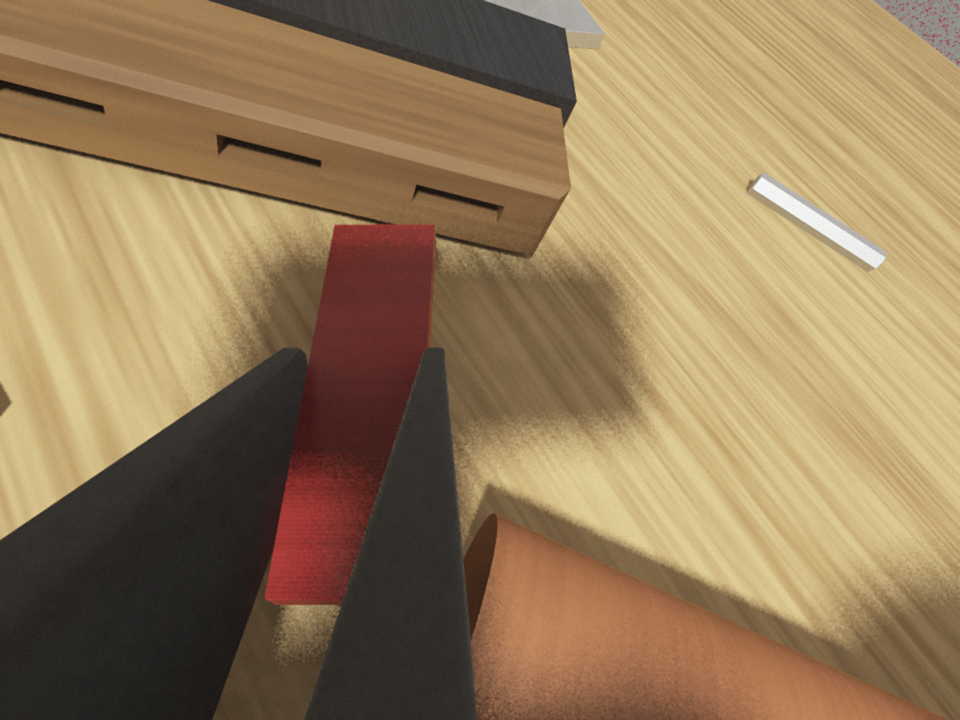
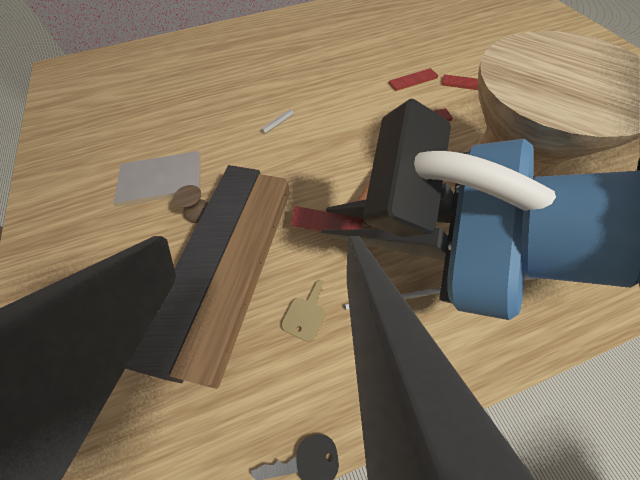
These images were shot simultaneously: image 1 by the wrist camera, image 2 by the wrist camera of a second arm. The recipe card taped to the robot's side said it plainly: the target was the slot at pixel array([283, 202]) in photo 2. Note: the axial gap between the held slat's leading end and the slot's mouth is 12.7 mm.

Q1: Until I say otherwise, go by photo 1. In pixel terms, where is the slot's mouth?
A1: (458, 204)

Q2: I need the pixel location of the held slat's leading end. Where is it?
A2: (386, 231)

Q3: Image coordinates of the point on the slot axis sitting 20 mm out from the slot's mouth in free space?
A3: (455, 287)

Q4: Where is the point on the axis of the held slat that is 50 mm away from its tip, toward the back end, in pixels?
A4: (349, 541)

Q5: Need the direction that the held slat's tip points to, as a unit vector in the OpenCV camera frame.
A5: [0.00, -0.85, 0.53]

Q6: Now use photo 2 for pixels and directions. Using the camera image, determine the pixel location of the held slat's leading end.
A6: (293, 215)

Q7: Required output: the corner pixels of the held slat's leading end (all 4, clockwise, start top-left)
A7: (295, 205), (295, 207), (291, 225), (290, 224)

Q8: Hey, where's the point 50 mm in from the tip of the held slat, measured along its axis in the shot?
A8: (353, 227)

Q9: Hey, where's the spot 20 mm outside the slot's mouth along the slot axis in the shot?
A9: (305, 206)

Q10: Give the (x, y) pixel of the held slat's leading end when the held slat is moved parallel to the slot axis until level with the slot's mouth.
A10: (278, 213)

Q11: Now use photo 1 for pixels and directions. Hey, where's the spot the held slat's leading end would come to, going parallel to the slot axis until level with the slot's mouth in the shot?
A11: (393, 180)

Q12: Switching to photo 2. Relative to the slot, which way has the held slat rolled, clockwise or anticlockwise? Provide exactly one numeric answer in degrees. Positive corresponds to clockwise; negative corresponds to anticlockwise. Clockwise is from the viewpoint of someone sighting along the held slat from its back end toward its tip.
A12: -17.9

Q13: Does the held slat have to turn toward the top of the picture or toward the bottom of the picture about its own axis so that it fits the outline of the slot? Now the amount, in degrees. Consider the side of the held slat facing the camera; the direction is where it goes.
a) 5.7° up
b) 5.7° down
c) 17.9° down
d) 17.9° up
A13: d

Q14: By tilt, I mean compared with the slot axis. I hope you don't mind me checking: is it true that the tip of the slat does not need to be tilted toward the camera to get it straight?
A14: Yes

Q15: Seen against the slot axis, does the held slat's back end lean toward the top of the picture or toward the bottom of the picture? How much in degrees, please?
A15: Down, 0.6°

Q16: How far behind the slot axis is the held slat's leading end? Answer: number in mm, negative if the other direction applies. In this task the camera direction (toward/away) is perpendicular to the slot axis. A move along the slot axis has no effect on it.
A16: -8.3

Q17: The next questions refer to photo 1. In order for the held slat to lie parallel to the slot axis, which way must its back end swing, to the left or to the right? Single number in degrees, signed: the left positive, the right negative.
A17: +0.3
